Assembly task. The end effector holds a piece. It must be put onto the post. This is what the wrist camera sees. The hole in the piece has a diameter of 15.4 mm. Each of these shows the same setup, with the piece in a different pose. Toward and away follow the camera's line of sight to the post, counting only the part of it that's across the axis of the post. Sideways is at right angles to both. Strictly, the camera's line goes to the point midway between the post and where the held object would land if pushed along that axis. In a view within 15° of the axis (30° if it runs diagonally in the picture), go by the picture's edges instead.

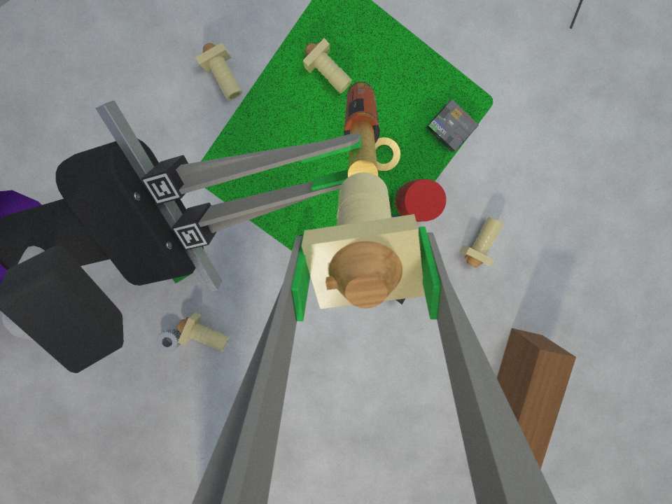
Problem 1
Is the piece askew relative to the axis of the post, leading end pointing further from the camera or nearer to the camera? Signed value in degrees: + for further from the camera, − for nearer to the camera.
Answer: 0
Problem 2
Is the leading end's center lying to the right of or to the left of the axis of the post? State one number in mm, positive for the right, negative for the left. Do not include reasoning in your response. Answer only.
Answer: 0.0
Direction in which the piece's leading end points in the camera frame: [0.03, -0.57, 0.82]

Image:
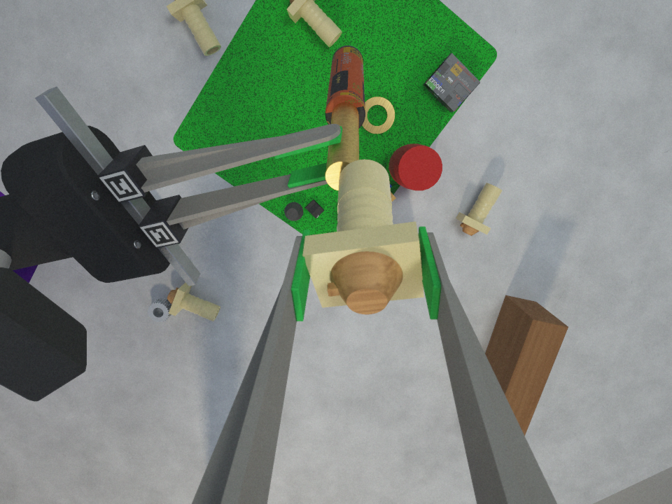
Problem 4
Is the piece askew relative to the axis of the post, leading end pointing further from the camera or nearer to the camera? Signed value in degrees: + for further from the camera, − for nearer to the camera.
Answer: -2
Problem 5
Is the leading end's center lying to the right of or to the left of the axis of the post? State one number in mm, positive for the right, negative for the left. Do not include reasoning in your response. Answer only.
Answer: 9.4
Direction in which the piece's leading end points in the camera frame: [0.03, -0.70, 0.72]

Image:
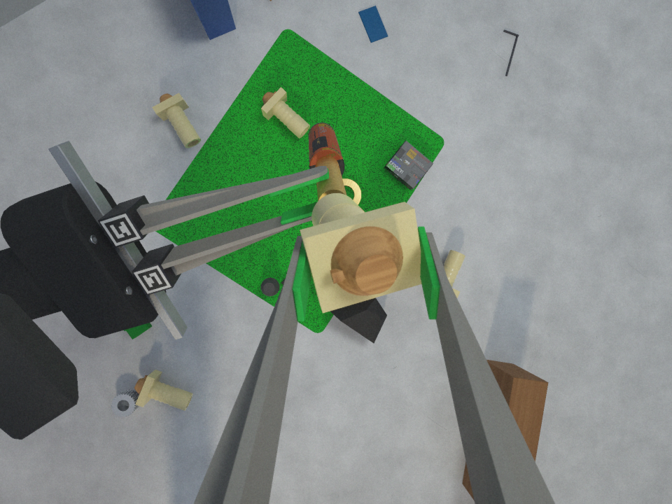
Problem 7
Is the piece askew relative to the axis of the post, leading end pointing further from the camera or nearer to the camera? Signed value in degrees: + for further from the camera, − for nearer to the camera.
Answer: 6
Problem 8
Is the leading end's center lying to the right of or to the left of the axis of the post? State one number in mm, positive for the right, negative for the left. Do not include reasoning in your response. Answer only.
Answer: -0.1
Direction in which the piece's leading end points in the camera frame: [-0.20, -0.34, 0.92]

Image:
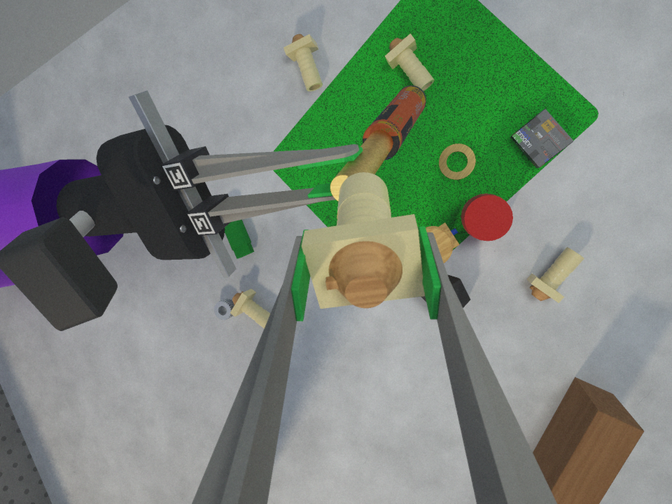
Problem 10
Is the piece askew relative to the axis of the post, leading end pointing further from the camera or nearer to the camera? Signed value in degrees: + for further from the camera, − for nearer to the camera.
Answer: 10
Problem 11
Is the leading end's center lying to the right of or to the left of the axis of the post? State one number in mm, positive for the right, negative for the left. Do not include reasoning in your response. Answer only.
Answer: 8.0
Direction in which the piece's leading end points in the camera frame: [0.03, -0.57, 0.82]

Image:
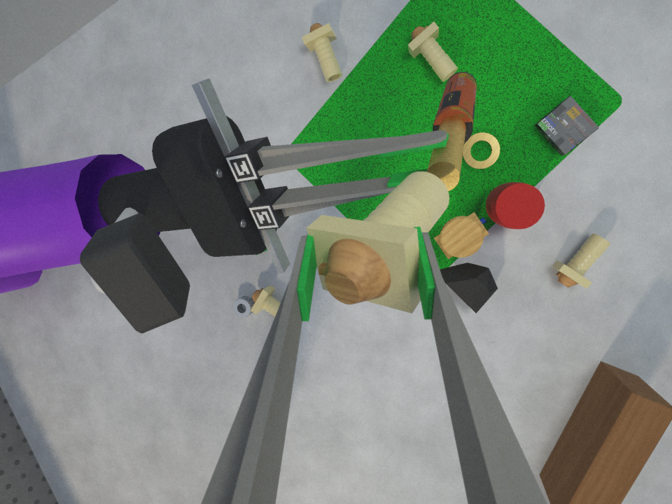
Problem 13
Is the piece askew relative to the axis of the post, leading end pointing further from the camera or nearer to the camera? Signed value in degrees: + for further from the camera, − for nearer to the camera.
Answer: -4
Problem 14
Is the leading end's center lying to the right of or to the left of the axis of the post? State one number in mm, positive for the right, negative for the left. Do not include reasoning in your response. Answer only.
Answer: -5.7
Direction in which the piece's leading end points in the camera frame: [0.53, -0.54, 0.65]

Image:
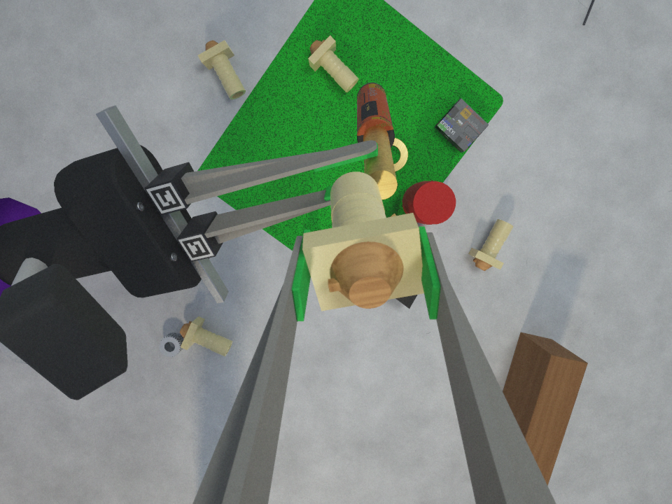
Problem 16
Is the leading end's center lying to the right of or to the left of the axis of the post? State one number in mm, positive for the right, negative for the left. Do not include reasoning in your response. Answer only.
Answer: -12.1
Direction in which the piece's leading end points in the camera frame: [-0.04, -0.57, 0.82]

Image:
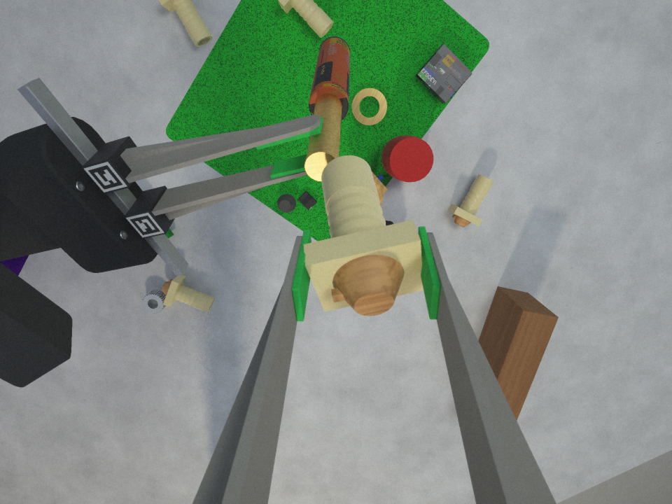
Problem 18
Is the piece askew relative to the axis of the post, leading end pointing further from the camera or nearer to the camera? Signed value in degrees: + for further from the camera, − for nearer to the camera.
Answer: -4
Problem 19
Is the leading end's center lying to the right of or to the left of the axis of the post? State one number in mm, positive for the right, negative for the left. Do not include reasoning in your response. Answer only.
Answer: 11.2
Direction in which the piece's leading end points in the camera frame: [-0.12, -0.74, 0.67]

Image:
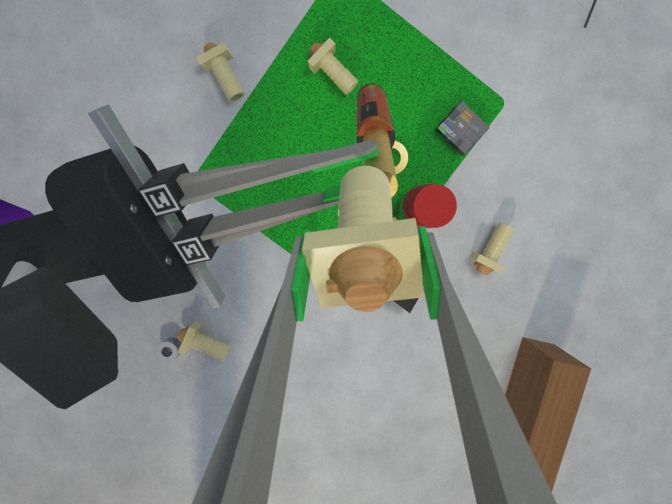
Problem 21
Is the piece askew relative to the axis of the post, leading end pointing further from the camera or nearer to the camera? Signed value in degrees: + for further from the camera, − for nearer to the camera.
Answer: -5
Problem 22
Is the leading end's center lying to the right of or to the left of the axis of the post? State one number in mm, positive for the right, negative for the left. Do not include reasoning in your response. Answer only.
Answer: -7.2
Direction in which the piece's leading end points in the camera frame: [0.04, -0.63, 0.77]
